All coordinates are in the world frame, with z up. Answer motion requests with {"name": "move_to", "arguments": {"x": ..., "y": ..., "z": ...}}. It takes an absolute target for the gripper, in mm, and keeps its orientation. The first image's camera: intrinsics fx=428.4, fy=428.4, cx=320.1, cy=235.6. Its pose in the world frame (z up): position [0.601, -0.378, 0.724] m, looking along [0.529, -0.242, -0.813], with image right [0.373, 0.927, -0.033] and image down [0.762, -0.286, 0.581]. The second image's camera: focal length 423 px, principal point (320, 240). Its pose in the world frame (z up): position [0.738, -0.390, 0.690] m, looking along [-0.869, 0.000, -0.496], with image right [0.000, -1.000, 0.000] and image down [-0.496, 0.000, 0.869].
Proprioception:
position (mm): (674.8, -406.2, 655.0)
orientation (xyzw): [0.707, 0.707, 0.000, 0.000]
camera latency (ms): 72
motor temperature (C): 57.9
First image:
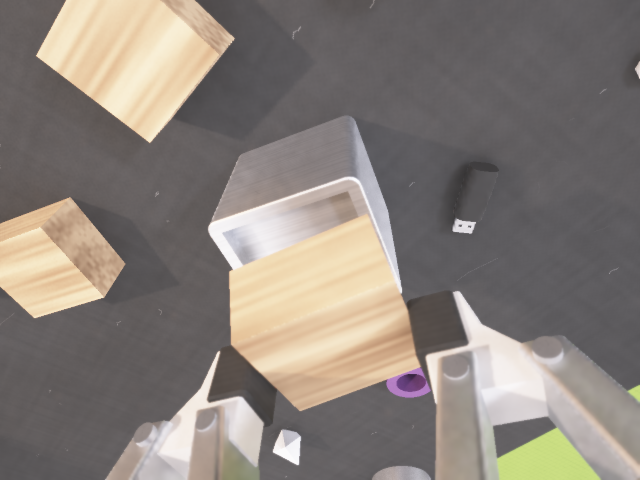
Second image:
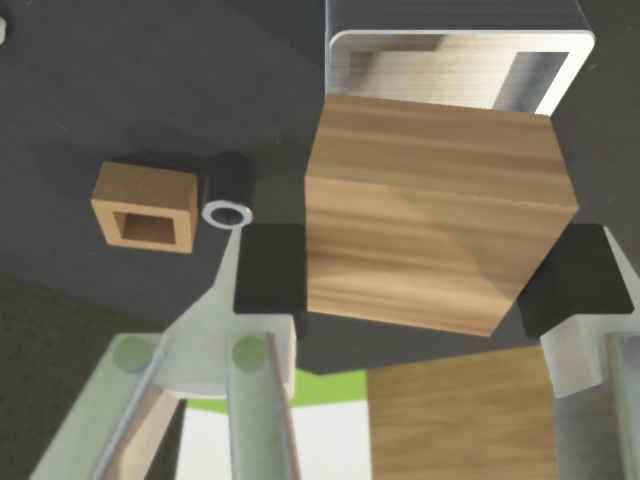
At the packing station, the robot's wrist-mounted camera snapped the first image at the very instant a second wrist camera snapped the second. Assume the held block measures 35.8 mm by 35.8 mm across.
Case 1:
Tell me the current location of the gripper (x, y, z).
(674.8, -406.2, 655.0)

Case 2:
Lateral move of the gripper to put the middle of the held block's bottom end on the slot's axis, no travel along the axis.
{"name": "move_to", "arguments": {"x": 675.8, "y": -411.6, "z": 655.0}}
